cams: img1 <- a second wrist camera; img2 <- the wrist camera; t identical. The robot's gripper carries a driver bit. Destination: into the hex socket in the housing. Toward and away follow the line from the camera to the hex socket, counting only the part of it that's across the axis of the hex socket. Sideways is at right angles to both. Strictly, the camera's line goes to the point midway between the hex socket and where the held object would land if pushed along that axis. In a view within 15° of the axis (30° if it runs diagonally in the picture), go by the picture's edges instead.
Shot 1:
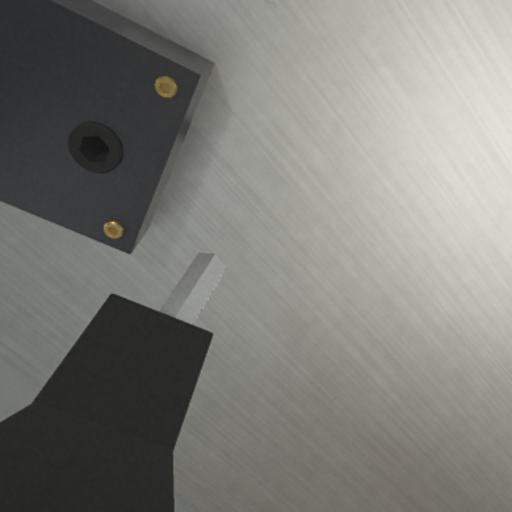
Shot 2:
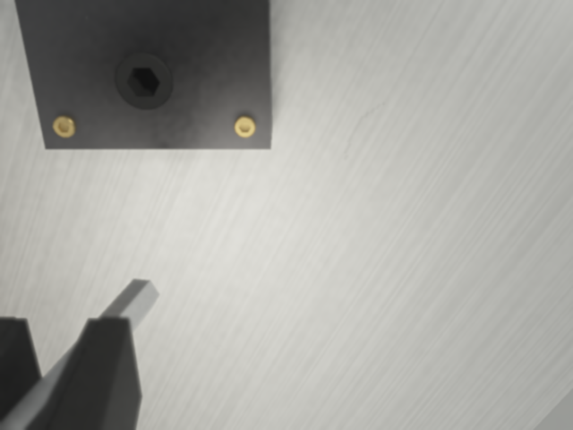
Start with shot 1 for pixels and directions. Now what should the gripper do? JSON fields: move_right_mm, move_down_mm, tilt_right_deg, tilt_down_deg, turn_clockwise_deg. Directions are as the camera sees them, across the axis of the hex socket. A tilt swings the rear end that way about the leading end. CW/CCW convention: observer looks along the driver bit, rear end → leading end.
{"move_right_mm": -30.4, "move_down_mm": -13.3, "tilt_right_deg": 10, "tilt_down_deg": -6, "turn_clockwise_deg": 0}
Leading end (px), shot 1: (210, 264)
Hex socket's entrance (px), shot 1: (94, 149)
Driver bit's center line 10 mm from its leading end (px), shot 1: (188, 299)
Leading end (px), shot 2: (144, 291)
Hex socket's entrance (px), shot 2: (143, 82)
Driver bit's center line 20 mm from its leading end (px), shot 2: (92, 353)
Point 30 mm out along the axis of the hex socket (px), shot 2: (100, 129)
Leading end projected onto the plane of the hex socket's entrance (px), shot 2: (170, 225)
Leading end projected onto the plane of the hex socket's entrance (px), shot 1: (237, 203)

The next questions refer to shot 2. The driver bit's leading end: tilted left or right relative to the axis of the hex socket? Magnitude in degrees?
Right, 12 degrees

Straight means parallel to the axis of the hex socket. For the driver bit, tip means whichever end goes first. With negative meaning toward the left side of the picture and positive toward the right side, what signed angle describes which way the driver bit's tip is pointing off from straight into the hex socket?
+12°
